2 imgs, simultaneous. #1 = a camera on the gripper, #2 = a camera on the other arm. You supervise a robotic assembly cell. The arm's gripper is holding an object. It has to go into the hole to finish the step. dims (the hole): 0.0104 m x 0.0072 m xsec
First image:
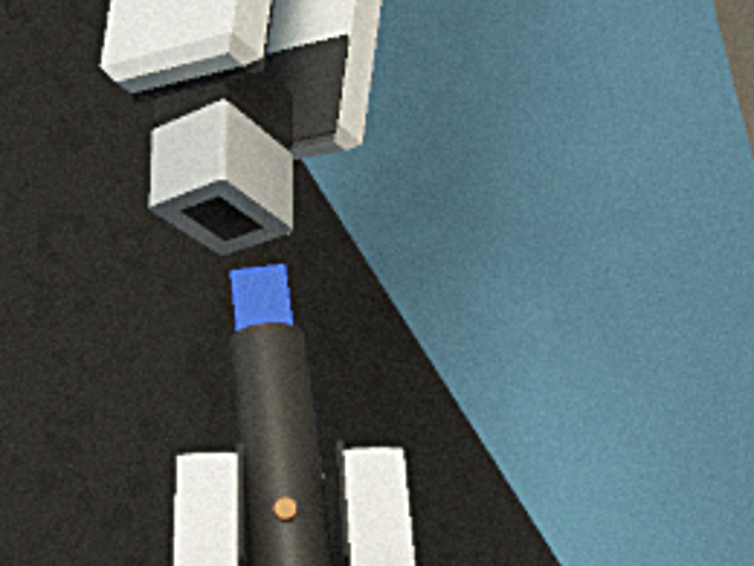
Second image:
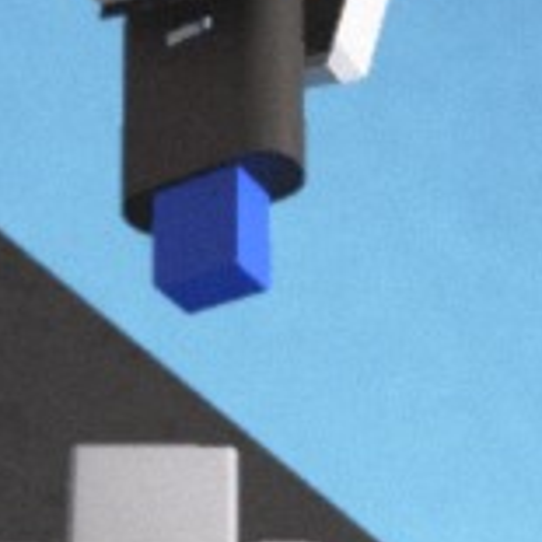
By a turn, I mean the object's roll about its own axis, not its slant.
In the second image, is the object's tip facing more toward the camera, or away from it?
toward
